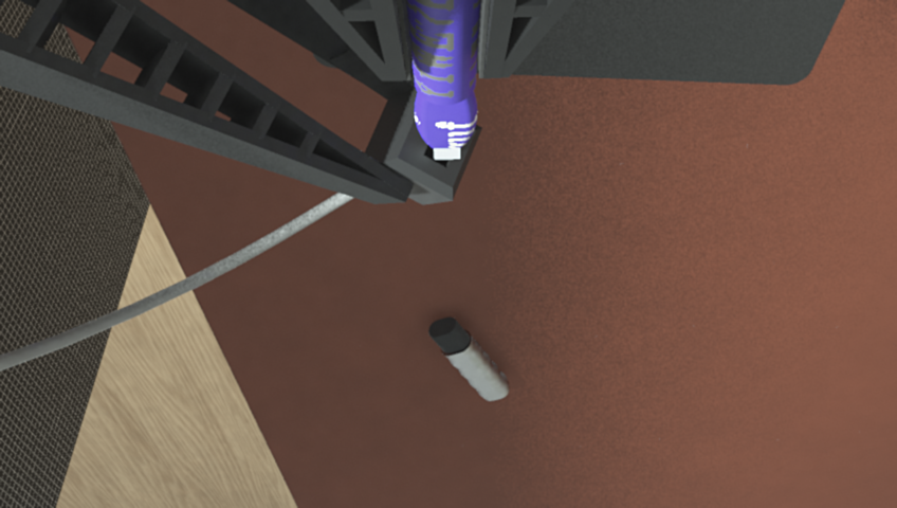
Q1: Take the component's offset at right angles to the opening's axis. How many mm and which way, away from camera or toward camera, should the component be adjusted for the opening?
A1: 1.1 mm toward the camera.
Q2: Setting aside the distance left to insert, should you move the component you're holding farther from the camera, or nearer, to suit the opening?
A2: Nearer
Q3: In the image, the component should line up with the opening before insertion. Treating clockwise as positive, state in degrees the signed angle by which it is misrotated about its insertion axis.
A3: -23°
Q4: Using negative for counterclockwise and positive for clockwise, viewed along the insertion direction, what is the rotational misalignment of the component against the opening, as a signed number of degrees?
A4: -23°
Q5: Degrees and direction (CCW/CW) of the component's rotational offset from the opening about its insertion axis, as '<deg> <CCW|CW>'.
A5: 23 CCW
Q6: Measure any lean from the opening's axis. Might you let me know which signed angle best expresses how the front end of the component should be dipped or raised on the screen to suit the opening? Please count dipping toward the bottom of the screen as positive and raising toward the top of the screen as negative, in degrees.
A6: -19°
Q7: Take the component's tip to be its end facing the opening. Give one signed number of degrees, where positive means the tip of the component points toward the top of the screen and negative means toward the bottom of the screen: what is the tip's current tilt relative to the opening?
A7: -19
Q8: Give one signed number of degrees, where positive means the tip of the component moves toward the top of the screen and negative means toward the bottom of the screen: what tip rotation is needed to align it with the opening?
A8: 19
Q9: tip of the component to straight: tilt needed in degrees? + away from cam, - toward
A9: -22°
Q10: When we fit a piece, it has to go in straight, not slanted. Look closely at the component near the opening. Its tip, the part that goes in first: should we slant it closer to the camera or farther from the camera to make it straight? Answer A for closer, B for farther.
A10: A
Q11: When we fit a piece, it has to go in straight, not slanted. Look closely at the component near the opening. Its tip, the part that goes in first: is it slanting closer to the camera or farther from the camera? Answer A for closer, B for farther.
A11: B
